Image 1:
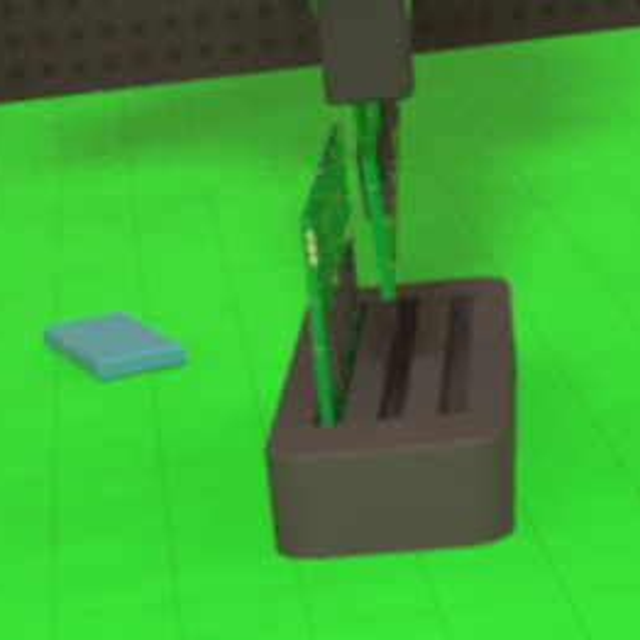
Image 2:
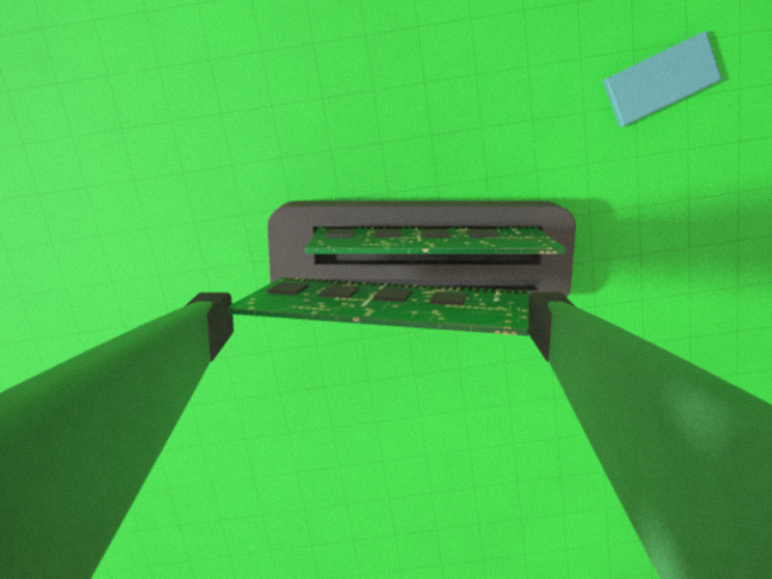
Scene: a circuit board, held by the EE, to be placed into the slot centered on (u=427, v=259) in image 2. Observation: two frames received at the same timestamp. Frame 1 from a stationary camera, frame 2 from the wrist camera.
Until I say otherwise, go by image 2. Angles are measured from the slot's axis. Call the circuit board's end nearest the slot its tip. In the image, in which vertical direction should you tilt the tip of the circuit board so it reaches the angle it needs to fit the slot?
Up
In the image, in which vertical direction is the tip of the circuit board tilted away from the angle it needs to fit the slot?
Down
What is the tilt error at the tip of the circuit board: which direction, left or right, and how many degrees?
Right, 13°
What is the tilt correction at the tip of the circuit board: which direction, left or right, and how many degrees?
Left, 13°
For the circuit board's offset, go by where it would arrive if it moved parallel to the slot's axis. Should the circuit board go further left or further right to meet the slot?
right
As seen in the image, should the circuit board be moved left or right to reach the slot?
Right
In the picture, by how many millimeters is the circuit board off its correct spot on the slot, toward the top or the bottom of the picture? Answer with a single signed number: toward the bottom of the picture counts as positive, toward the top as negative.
+1.9 mm
